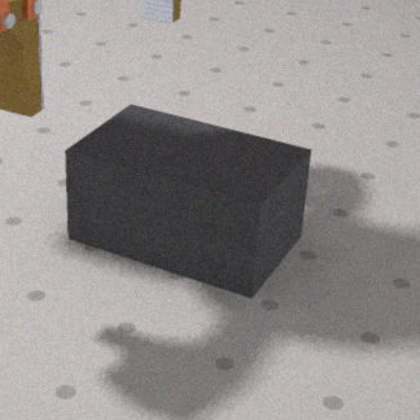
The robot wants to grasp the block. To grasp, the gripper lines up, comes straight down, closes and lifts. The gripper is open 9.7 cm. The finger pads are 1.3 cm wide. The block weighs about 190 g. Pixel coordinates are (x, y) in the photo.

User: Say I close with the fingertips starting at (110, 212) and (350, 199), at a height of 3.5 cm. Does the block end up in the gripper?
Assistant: No
